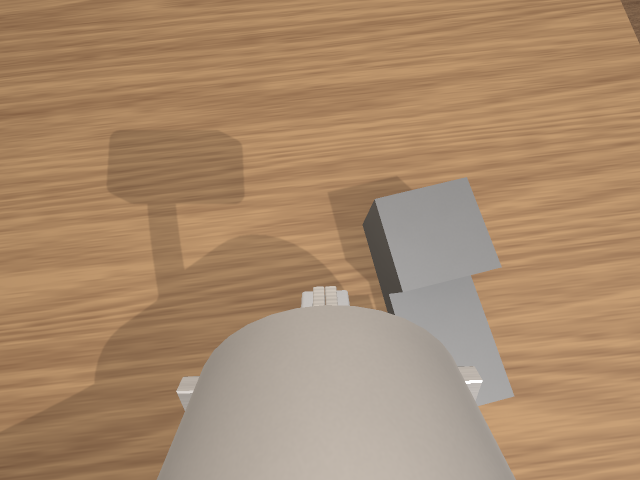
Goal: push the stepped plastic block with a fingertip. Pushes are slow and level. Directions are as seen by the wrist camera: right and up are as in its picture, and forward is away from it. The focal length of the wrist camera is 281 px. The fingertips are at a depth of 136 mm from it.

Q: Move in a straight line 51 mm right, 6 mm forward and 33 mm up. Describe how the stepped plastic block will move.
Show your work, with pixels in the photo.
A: The push goes from (325, 299) to (426, 231).
In the photo, it goes mostly right.
The center of mass is at (427, 276).
The push's line passes above the center of mass.
Pushing right, above the center of mass, turns it clockwise.
Answer: It slides, and turns clockwise by about 35° (seen from above).
